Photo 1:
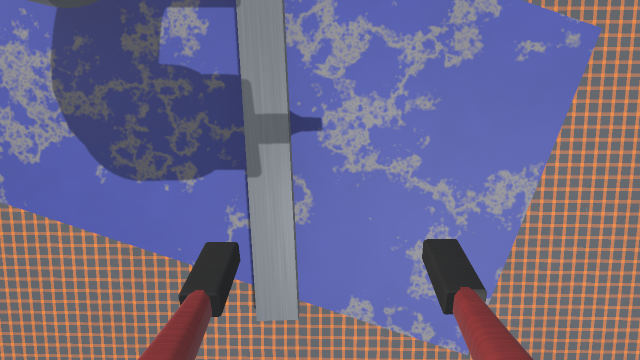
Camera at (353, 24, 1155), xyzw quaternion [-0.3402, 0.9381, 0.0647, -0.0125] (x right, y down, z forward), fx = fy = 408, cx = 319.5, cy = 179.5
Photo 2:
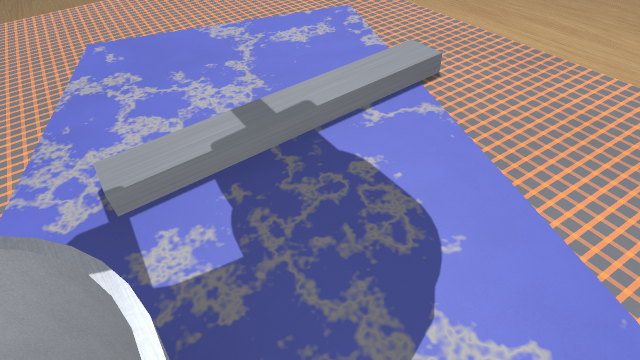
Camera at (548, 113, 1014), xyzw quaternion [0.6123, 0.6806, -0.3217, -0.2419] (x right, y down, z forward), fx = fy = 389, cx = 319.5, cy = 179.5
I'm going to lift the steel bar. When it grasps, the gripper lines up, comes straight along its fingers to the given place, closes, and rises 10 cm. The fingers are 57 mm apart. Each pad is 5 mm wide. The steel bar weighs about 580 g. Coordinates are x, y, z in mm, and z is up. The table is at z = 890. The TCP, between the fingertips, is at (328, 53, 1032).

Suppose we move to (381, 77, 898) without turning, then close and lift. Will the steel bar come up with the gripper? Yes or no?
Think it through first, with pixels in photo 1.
Open fingertips: (195, 163) and (284, 161)
Their height above the table: 8 mm
Way in: a finger hits the steel bar at (290, 170).
Answer: No
